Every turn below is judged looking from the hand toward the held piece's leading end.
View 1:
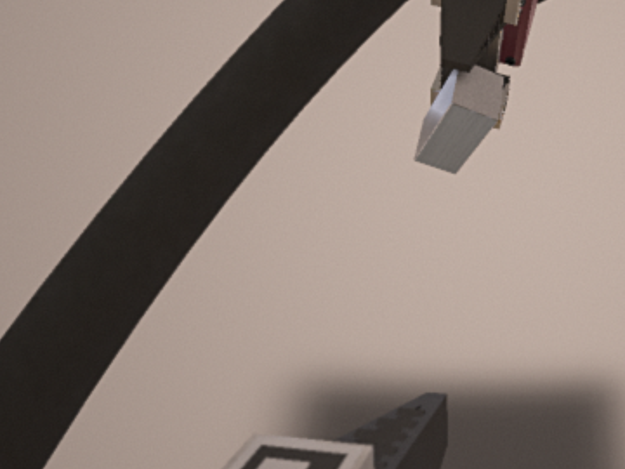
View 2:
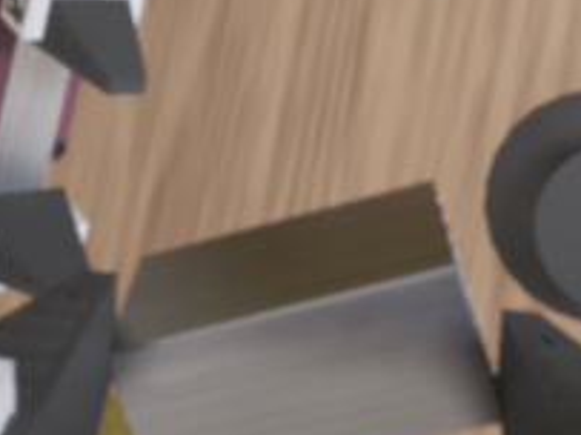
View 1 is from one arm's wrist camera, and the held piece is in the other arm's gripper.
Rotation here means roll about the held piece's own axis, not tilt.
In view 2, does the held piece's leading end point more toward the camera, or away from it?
Away
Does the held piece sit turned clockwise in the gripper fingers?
No
